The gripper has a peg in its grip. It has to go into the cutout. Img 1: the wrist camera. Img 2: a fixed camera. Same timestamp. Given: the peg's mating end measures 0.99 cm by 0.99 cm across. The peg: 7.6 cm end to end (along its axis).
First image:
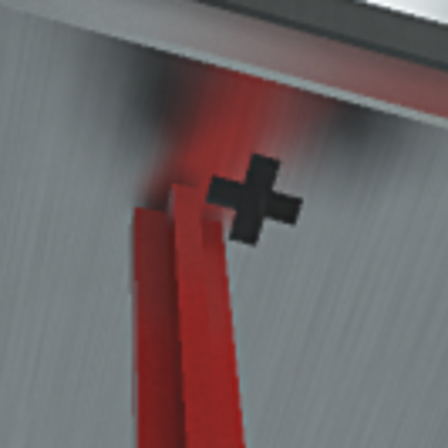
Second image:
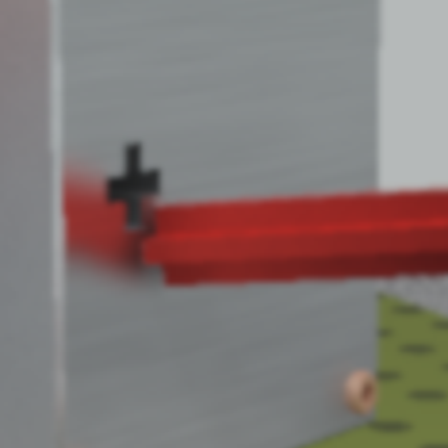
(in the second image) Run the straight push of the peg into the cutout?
No. Swing the peg's tail end 9° down in the image and 4° toward the camera, pivoting on its tip. Move the peg 7 mm up in the image and 6 mm toward the camera. Then guide it straight in.

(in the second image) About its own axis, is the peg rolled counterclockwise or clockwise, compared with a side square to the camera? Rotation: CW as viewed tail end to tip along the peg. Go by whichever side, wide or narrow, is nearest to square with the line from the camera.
counterclockwise
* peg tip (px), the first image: (176, 223)
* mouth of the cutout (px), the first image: (254, 200)
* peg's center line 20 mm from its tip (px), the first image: (182, 327)
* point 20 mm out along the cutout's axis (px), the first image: (247, 279)
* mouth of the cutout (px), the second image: (133, 186)
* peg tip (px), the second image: (162, 245)
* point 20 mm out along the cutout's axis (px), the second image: (271, 202)
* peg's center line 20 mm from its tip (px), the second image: (307, 237)
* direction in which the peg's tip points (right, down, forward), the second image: [-0.84, 0.04, 0.54]
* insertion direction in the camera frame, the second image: [-0.79, -0.11, 0.61]
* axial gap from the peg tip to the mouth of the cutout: 1 mm
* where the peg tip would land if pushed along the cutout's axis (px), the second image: (157, 244)
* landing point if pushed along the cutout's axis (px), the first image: (176, 220)
